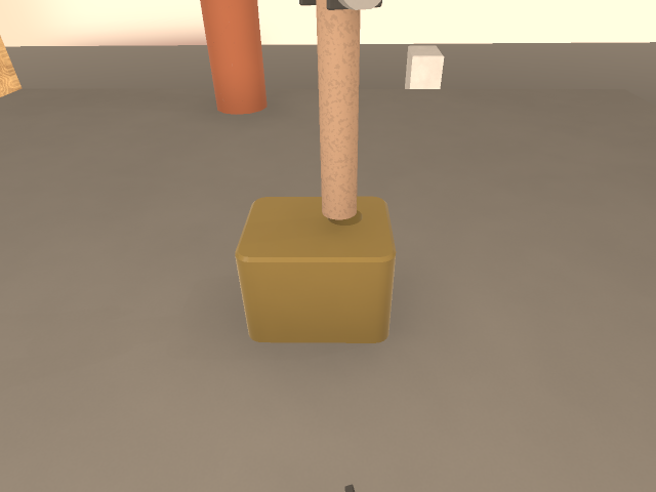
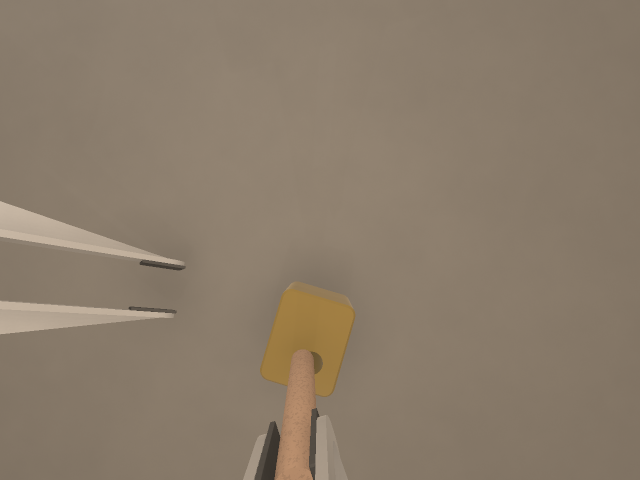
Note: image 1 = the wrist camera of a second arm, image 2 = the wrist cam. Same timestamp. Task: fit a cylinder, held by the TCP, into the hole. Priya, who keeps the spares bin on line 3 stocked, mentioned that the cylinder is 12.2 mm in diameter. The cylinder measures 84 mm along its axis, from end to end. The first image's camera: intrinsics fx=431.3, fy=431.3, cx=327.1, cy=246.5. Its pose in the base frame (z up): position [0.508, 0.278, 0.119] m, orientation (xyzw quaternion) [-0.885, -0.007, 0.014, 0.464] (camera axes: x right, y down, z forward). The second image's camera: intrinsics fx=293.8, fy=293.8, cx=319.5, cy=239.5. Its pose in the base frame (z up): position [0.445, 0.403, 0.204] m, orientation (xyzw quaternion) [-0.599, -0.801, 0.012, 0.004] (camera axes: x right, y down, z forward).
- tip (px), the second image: (302, 360)
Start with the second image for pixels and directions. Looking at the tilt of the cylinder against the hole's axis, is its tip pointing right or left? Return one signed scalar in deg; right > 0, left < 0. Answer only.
-2.9
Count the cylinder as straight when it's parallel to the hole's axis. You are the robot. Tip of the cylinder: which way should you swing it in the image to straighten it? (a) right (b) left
a
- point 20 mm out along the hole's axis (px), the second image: (309, 379)
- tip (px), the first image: (339, 211)
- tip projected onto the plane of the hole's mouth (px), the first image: (339, 223)
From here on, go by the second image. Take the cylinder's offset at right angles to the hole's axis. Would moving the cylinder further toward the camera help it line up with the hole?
No
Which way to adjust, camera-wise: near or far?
Far.
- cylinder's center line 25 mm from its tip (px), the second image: (301, 382)
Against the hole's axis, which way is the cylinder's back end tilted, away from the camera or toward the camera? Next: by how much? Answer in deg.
0.3° away
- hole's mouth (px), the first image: (344, 216)
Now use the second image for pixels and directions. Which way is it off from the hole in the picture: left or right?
Left
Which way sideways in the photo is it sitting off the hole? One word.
left
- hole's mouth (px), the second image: (311, 363)
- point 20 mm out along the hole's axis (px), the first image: (345, 165)
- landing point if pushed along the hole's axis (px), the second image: (303, 357)
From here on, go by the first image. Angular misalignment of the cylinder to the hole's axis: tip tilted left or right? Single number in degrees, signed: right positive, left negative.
0.1
